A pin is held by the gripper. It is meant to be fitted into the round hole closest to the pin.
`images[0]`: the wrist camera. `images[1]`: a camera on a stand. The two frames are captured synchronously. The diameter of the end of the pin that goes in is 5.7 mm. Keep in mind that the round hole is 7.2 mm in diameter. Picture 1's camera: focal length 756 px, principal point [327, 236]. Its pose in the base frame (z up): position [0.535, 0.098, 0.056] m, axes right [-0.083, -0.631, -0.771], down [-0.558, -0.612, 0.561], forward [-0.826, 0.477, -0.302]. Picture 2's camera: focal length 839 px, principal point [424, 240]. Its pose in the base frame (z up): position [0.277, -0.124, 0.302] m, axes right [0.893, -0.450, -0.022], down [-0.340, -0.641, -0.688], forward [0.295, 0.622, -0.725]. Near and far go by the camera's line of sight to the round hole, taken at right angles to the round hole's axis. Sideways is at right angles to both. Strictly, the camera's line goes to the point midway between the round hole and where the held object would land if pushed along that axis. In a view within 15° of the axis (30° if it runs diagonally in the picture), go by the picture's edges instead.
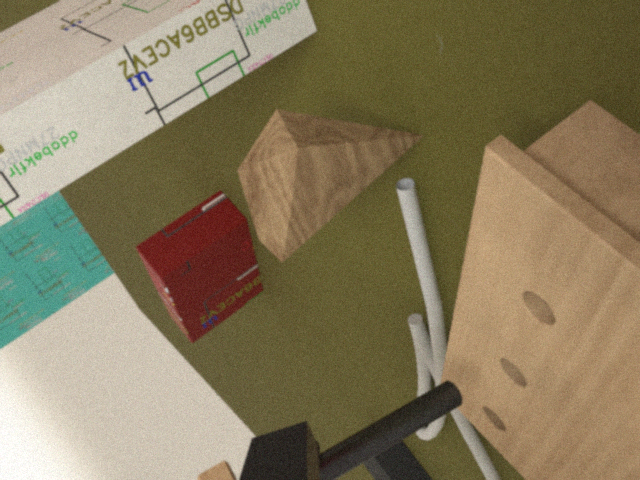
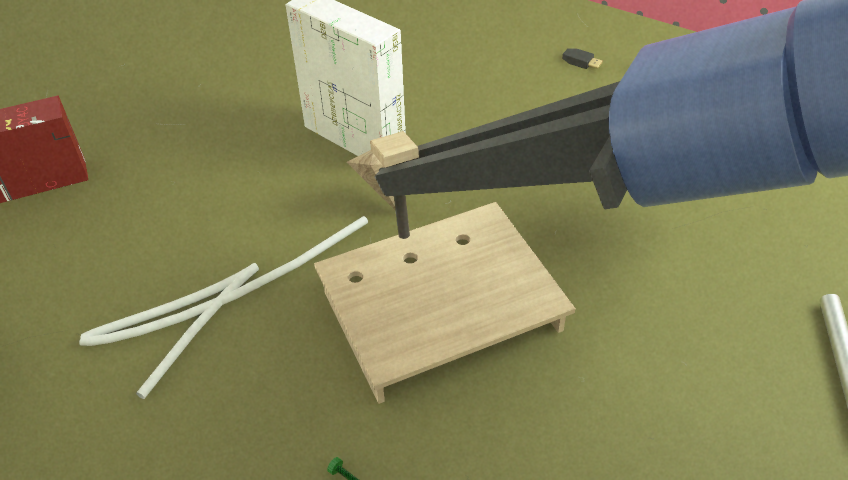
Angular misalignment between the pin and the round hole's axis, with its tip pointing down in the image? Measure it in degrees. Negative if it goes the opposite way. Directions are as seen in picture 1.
10
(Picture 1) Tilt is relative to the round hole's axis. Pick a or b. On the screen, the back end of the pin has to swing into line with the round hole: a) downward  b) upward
a
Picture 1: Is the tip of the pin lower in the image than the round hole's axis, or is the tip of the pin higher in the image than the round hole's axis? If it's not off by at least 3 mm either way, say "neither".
Higher
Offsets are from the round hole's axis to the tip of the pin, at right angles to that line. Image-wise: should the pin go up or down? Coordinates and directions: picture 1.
Down
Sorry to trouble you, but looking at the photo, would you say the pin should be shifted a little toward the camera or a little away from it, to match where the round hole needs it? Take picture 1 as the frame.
toward
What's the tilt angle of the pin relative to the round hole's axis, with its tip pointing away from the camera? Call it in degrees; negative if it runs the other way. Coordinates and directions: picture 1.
-1
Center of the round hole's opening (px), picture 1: [512, 373]
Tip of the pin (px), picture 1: [456, 391]
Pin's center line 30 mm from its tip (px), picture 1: [326, 466]
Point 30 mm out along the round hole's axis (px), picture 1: [402, 469]
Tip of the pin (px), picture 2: [404, 236]
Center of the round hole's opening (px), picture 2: [410, 257]
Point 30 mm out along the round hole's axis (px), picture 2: [407, 214]
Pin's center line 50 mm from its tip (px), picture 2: [394, 147]
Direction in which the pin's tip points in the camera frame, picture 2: [0.08, 0.80, 0.60]
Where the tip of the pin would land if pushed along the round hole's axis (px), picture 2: [405, 251]
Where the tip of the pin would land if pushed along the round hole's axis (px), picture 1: [495, 357]
